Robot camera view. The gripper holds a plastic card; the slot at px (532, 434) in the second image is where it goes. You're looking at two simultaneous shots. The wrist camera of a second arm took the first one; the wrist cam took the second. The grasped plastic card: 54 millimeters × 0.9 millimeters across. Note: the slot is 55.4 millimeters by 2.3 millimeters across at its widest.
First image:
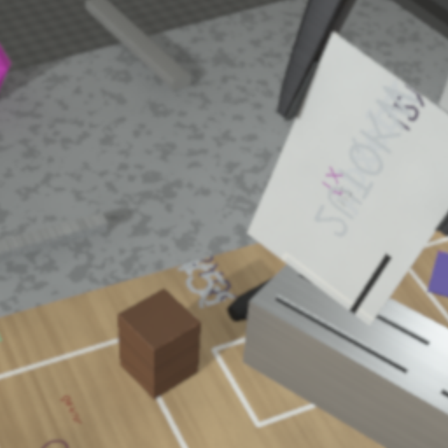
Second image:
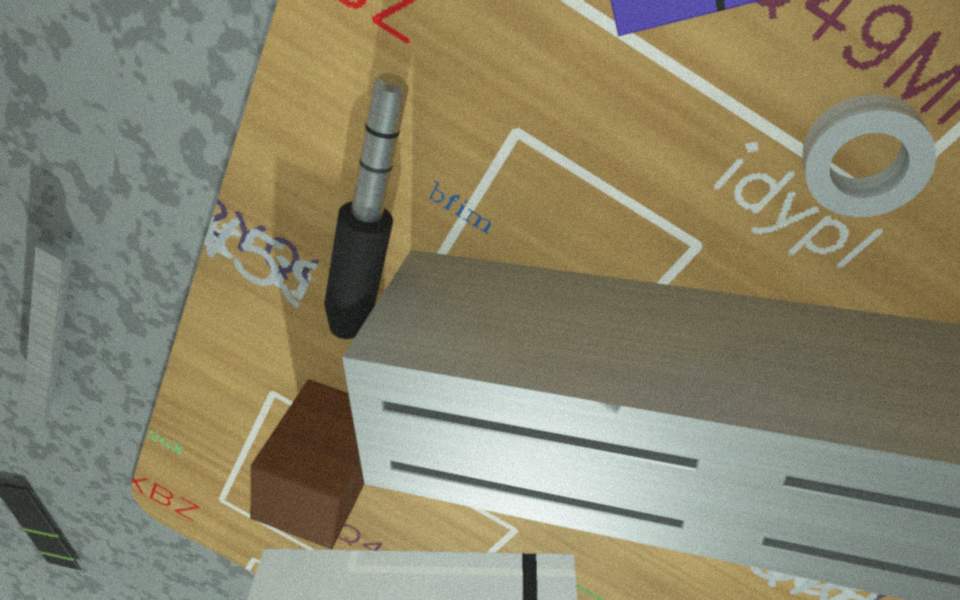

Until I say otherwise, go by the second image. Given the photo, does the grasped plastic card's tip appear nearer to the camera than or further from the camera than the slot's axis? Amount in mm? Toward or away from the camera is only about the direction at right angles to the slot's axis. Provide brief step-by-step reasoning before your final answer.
The second image: leading end at (417, 552), slot at (532, 434)
The first image: leading end at (308, 278), slot at (362, 307)
Let g be the gap along the axis, d the offset away from the second image's camera, and s the offset to the right in the second image
s ≈ -12.2 mm
In the second image it looks 25.2 mm out along the axis: 0.74 g + 0.67 d + 0.04 s = 25.2
In the first image it looks 5.1 mm out along the axis: 0.7 g - 0.6 d - 0.39 s = 5.1
Solving: g = 17.1 mm, d = 19.4 mm
Final answer: 19.4 mm further
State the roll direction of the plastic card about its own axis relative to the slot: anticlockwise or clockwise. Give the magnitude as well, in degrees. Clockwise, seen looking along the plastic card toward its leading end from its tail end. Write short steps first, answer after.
Across its leading end, its midline runs from (272, 549) to (565, 554)
Matched to the slot, that would run from (272, 548) to (565, 555)
So it's rolled about 1° anticlockwise
Final answer: 1 degree anticlockwise
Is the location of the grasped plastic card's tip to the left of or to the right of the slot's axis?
Left
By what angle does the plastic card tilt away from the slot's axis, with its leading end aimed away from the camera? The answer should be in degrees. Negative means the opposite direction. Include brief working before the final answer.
If it were straight, the plastic card would be seen about 59° from end-on
It's seen about 55° from end-on
Its tail end leans 59 - 55 = 4° nearer to the camera, so its leading end points further from the camera
Final answer: 4
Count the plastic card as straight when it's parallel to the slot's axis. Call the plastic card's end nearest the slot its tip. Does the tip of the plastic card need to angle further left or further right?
Further right
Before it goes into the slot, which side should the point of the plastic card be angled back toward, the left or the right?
It should be angled back toward the right.
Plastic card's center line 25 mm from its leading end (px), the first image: (333, 232)
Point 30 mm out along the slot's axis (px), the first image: (378, 247)
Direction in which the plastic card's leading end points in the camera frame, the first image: [-0.26, 0.50, 0.83]
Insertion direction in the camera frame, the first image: [-0.06, 0.61, 0.79]
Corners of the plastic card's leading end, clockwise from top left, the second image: (272, 547), (565, 553), (565, 556), (273, 551)
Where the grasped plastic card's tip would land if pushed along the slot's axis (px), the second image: (447, 476)
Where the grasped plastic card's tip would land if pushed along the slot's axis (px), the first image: (301, 311)
